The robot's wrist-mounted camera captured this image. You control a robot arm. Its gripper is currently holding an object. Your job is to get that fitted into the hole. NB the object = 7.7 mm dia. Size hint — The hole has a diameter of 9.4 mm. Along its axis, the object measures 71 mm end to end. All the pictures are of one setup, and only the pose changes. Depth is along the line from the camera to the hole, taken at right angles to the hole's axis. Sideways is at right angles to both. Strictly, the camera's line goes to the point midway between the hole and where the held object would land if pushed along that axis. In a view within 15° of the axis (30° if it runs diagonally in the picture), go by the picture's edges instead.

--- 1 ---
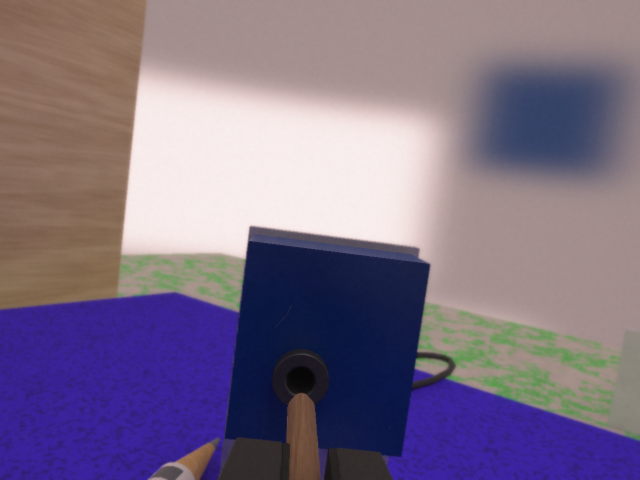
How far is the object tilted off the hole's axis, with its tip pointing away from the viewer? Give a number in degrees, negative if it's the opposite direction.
0

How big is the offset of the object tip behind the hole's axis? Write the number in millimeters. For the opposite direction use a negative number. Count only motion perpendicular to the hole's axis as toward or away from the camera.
0

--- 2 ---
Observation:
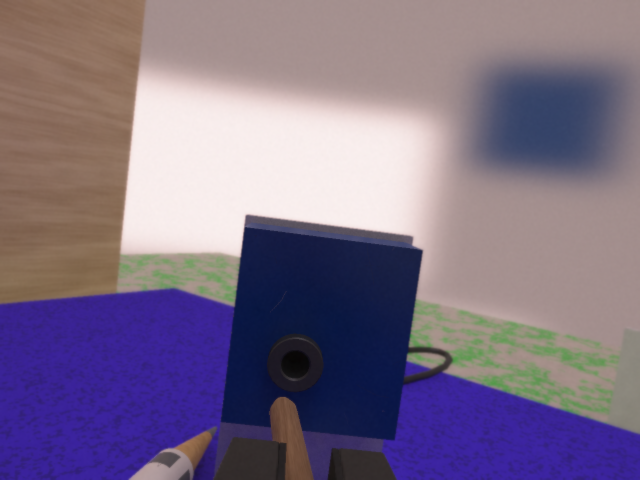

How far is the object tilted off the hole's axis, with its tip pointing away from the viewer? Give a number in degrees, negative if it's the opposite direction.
2

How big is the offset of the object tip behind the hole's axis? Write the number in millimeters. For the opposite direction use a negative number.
5

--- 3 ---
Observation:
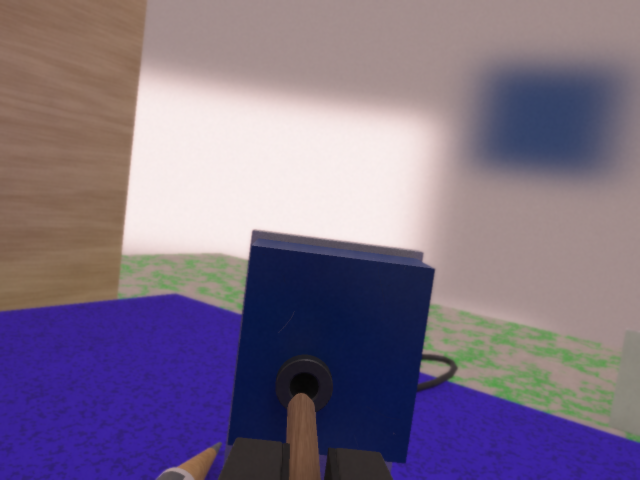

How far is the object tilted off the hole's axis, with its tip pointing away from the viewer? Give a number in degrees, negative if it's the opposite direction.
0

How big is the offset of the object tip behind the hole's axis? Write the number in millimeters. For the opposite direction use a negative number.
-1

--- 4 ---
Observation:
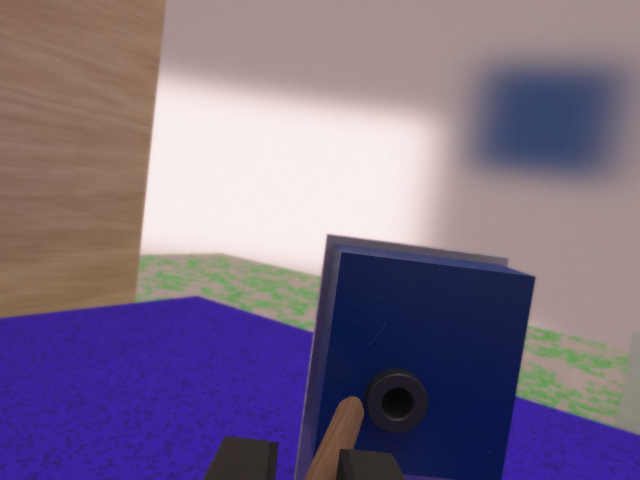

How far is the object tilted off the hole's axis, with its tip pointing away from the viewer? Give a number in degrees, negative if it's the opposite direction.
6

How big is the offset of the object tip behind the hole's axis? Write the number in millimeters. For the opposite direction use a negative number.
-6

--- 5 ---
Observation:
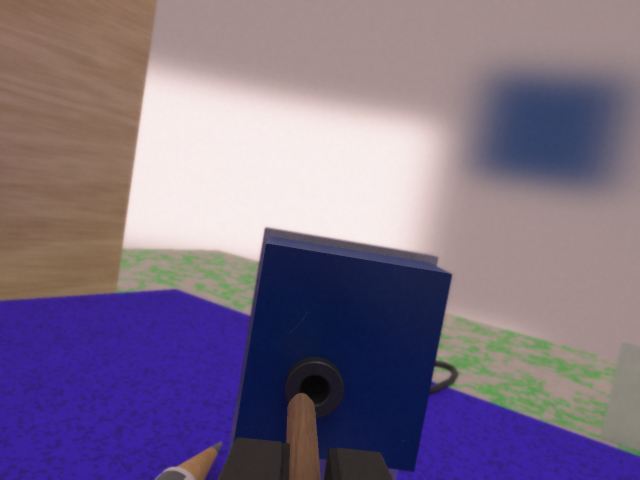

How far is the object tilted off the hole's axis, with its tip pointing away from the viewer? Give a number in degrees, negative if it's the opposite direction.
0

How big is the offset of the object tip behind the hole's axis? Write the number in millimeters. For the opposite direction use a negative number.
-1

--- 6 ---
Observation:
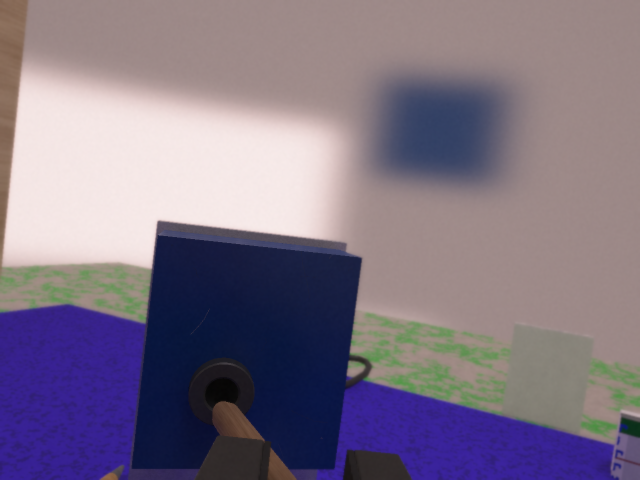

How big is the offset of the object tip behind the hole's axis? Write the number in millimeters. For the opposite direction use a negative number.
4

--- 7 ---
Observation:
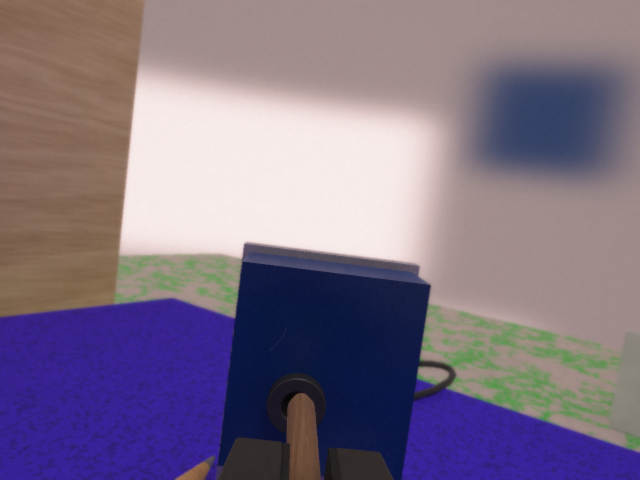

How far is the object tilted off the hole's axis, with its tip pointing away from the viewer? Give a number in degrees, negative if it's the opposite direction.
0

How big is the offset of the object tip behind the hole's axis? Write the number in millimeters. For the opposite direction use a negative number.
-6

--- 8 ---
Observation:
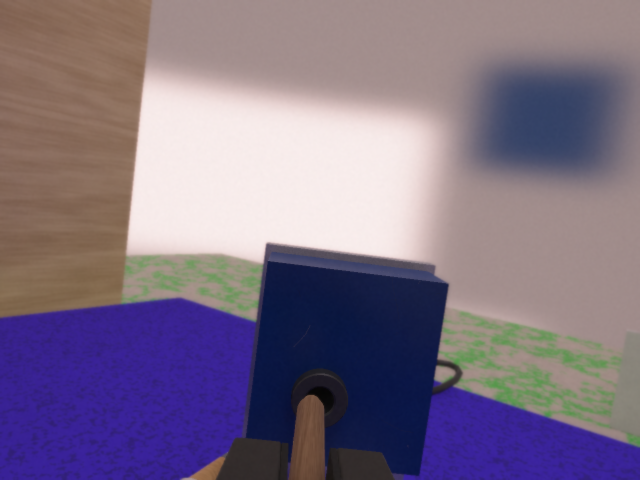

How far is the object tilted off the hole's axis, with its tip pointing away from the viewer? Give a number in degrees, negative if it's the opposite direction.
1

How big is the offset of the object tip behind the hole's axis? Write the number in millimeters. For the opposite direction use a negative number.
-6
